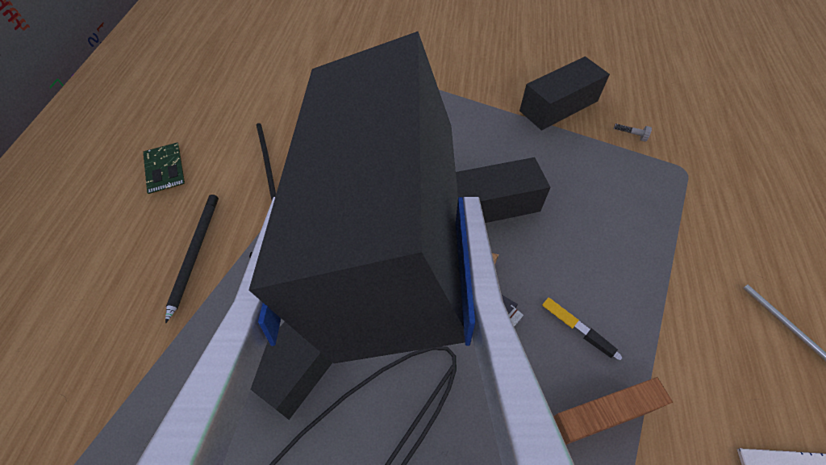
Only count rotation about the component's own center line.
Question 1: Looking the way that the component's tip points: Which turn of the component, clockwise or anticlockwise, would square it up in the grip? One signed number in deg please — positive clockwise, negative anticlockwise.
20
